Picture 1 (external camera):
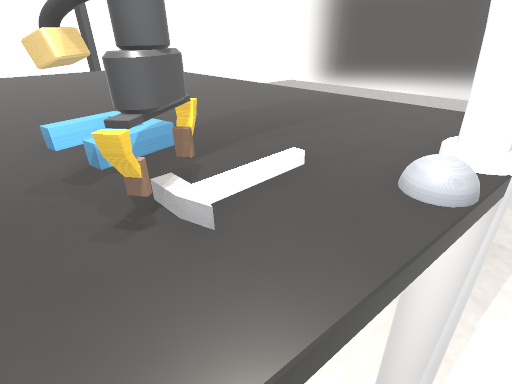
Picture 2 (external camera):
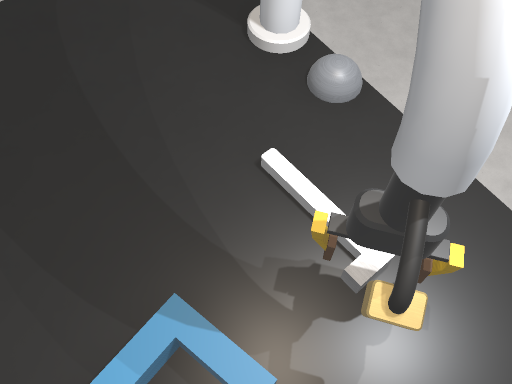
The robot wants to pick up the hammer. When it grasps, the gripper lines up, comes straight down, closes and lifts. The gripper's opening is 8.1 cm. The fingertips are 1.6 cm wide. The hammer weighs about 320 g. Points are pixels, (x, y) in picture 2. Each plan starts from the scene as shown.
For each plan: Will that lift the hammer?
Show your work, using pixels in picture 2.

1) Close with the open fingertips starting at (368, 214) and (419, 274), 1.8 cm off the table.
Way in: clear.
The fingers overlap it by 0.5 cm from their tips.
Width at the pads: 2.0 cm
Once gripped, the pads press on it about 15° from head-on.
Weight: about 320 g
Center of mass: (367, 253), 2.8 cm horizontally from the middle of where it's gripped
The pads can hold that.
Answer: Yes

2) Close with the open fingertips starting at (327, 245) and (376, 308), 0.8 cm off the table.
Way in: clear.
The fingers overlap it by 1.5 cm from their tips.
Width at the pads: 2.3 cm
Once gripped, the pads press on it head-on.
Weight: about 320 g
Center of mass: (367, 253), 3.2 cm horizontally from the middle of where it's gripped
The pads can hold that.
Answer: Yes

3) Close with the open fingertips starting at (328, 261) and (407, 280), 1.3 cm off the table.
Way in: clear.
The fingers overlap it by 1.0 cm from their tips.
Width at the pads: 3.5 cm
Once gripped, the pads press on it head-on.
Weight: about 320 g
Center of mass: (367, 253), 2.0 cm horizontally from the middle of where it's gripped
The pads can hold that.
Answer: Yes
